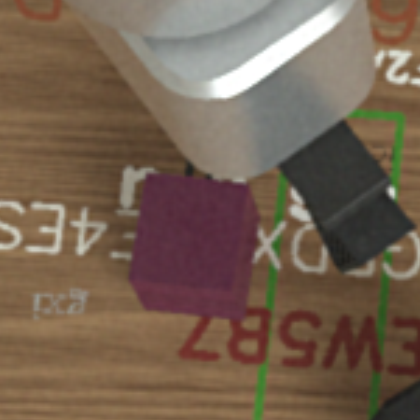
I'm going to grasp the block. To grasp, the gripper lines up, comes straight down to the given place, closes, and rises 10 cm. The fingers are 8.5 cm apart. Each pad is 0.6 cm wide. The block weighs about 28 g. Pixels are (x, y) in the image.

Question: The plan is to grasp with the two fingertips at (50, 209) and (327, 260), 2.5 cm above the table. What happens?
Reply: It's held firmly, and lifts cleanly.
